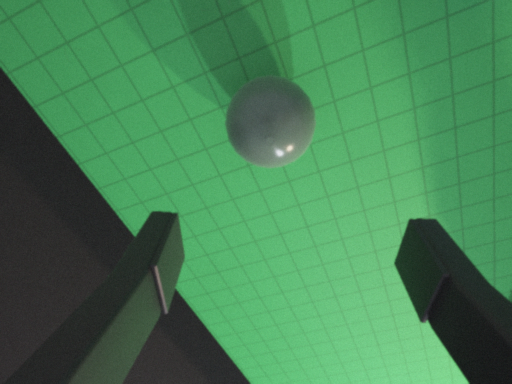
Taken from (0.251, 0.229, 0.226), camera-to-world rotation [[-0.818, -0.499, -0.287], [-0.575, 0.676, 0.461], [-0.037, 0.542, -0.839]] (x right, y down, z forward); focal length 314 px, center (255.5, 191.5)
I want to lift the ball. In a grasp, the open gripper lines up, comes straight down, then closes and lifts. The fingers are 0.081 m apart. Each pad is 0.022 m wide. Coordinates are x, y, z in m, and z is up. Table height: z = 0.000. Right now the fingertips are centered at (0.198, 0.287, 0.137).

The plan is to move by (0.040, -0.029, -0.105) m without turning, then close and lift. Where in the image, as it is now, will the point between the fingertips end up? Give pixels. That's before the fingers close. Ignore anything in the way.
(257, 54)

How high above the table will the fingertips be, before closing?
0.032 m

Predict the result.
The fingers miss it, and close on air.
